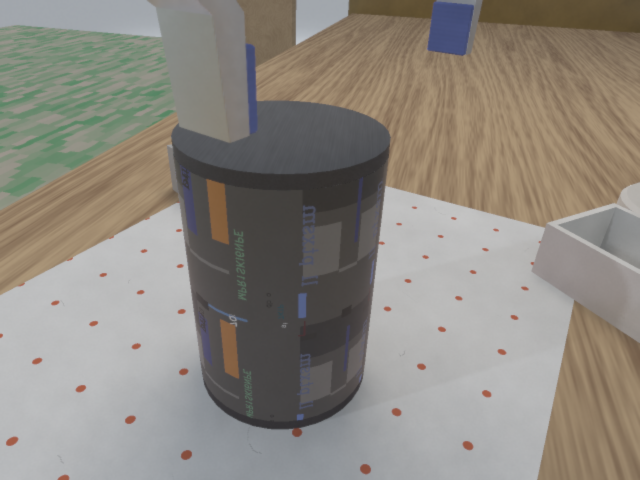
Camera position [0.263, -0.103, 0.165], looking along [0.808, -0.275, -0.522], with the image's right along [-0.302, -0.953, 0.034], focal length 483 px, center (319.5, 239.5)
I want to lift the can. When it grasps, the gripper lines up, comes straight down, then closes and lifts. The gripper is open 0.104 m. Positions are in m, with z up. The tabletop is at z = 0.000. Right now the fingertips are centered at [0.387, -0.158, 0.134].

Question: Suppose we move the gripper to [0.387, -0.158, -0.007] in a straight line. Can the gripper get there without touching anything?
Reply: No.
